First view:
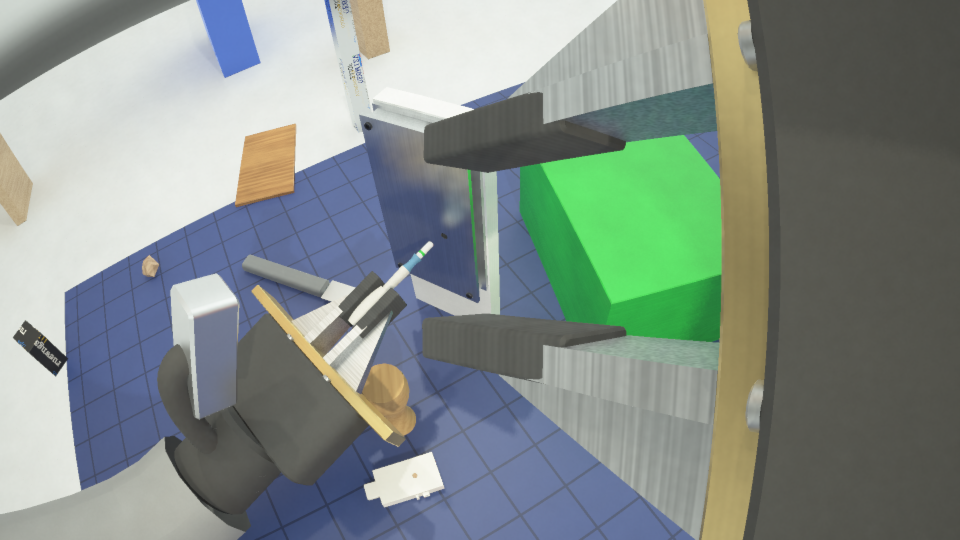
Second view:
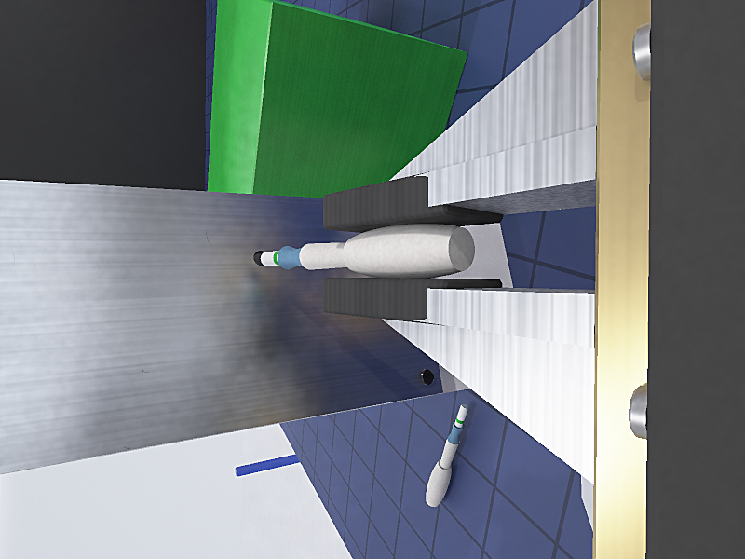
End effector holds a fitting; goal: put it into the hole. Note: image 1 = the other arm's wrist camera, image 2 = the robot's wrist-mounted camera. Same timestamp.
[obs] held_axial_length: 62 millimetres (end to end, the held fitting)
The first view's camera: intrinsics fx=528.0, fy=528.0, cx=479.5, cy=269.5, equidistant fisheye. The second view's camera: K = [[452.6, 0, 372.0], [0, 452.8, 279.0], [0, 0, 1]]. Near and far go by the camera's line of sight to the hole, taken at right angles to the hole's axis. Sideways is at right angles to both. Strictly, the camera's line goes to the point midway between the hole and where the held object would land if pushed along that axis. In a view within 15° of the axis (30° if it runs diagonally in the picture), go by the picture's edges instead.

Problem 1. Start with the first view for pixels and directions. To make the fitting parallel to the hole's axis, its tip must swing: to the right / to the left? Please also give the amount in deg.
6° left
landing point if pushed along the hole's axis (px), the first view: (439, 232)
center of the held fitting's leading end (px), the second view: (265, 258)
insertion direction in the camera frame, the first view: [0.49, -0.69, 0.53]
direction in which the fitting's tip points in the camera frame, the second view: [-0.67, -0.01, 0.74]
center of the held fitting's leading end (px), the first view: (431, 243)
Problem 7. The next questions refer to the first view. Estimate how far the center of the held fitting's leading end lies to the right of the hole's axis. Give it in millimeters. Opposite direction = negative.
-3.0
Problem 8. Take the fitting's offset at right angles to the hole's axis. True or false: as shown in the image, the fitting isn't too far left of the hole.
False
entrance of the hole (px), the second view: (261, 258)
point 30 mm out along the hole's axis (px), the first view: (414, 273)
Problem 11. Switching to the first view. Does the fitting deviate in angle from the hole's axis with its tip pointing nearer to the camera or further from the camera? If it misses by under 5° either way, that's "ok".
nearer
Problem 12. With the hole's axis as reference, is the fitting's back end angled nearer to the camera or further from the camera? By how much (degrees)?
20° further
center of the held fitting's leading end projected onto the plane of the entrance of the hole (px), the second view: (257, 267)
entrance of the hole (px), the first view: (444, 236)
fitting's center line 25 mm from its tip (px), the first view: (399, 275)
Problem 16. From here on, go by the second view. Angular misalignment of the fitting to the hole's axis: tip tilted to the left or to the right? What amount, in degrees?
16° left
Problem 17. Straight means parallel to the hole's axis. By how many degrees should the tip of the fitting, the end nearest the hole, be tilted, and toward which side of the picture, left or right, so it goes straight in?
16° to the right
